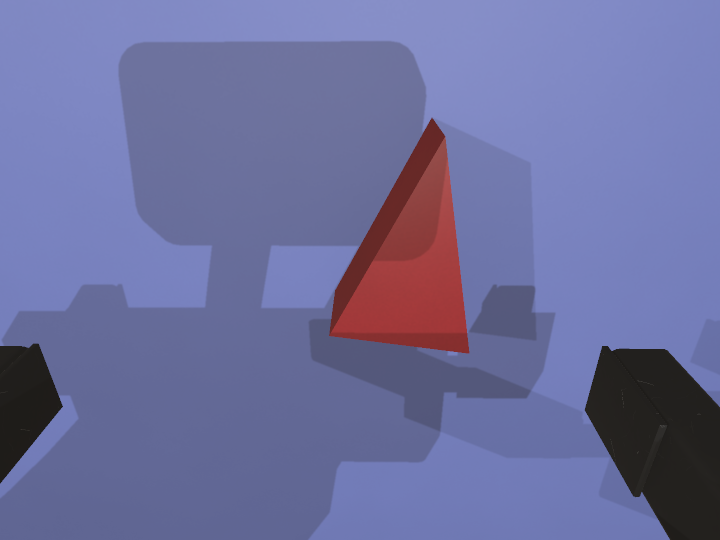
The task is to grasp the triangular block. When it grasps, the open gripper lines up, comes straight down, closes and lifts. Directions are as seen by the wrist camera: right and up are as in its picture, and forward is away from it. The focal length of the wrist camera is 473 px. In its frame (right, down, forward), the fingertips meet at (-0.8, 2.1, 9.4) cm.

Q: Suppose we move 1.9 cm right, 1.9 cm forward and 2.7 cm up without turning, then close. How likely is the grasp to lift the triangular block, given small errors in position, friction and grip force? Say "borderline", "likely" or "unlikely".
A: borderline
